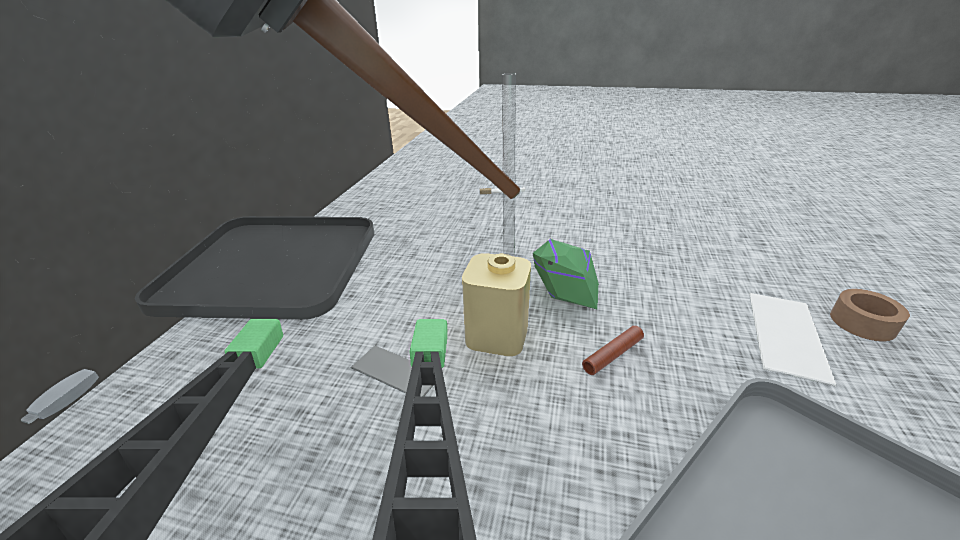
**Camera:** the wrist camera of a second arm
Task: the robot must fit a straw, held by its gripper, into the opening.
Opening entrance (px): [501, 260]
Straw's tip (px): [509, 253]
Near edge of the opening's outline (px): [501, 264]
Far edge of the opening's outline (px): [501, 256]
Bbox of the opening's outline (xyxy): [494, 256, 509, 264]
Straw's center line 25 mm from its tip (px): [509, 212]
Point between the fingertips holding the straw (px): [511, 189]
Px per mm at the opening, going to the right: 1.6
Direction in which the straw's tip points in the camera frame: [0.03, 0.86, 0.50]
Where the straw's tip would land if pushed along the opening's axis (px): [508, 270]

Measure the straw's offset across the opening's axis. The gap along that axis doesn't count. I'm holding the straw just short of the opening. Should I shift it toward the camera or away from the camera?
I should shift it away from the camera.

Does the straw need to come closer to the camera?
No.

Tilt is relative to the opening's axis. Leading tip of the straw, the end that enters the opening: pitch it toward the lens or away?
Away

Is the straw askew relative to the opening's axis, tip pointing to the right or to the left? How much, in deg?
1° right
